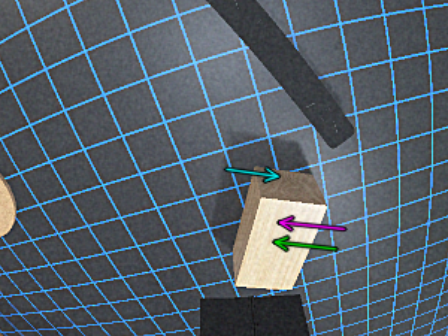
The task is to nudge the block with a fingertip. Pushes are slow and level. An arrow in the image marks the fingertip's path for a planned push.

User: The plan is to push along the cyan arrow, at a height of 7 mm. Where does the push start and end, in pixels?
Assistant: From (226, 169) to (277, 176)

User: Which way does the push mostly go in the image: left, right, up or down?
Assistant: right

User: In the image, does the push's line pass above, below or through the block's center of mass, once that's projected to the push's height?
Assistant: Above it

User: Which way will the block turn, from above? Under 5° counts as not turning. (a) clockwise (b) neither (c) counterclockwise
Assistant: a
